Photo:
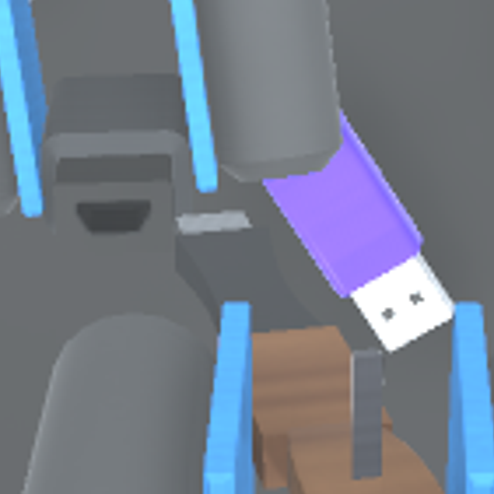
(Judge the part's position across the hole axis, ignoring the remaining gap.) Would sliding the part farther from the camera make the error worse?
No

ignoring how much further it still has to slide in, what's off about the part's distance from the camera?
it's too close

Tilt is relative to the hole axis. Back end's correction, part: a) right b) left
b

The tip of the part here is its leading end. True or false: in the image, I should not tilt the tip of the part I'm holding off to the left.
True

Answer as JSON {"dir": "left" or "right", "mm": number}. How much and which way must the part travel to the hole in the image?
{"dir": "left", "mm": 7.5}
